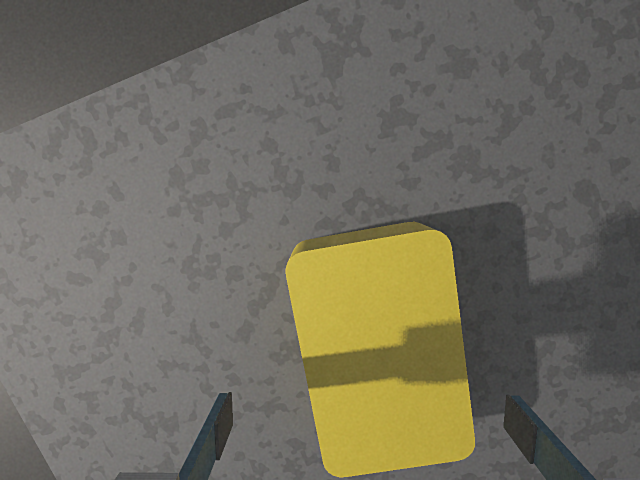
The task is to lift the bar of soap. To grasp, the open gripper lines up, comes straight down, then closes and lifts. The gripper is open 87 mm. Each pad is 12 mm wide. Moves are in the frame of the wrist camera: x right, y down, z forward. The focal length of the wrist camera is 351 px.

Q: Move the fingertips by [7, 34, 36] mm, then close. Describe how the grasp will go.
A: A finger catches its edge, and pushes it aside.

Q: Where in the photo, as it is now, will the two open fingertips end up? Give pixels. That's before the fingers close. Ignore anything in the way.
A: [269, 448] and [475, 450]
